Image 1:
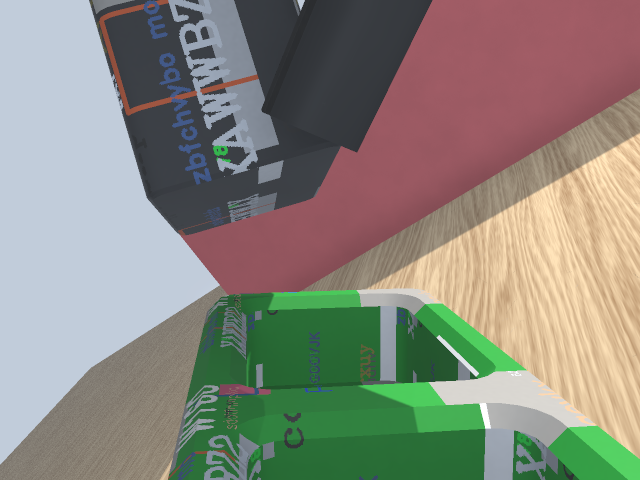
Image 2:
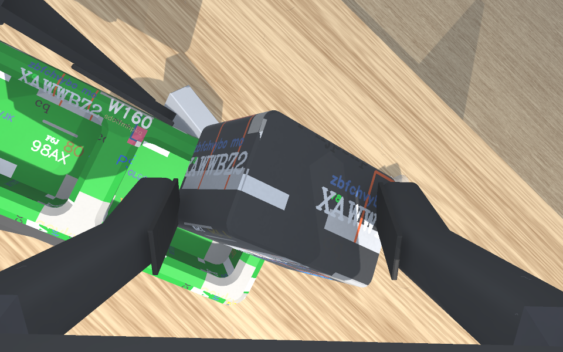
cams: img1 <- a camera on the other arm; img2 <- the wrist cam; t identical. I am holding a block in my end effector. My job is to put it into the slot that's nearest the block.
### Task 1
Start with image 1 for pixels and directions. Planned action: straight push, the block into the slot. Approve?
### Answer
No. Tilt the block's tail end 16° right and 14° closer to the camera, pivoting on its leading end. Move the block 14.6 mm right and 10.7 mm closer to the camera. Then guide it straight in.

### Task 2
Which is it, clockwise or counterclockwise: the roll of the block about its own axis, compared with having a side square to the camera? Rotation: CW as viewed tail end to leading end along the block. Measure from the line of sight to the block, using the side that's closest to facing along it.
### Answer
Counterclockwise

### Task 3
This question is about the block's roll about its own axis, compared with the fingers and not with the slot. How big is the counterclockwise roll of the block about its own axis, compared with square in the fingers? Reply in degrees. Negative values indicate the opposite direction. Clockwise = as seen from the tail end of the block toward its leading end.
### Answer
-21
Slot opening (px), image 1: [343, 329]
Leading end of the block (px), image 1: [248, 198]
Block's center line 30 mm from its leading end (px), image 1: [197, 28]
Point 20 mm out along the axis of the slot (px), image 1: [342, 198]
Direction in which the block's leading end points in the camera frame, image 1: [0.30, 0.95, -0.09]
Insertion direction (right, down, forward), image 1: [0.01, 0.99, 0.14]
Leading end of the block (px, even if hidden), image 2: [252, 200]
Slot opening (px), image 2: [187, 214]
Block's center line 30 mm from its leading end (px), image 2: [319, 204]
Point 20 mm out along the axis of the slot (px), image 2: [191, 229]
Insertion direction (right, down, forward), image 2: [-0.24, -0.12, 0.96]
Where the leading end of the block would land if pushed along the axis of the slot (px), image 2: [241, 189]
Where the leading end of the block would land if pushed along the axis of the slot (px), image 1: [251, 313]

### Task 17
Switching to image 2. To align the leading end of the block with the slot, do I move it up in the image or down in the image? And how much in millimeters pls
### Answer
Down, 6.9 mm

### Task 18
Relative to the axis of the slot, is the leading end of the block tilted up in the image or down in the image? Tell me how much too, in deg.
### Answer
Down, 7°

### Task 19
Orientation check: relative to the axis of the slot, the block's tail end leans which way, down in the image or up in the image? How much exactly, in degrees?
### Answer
Up, 7°
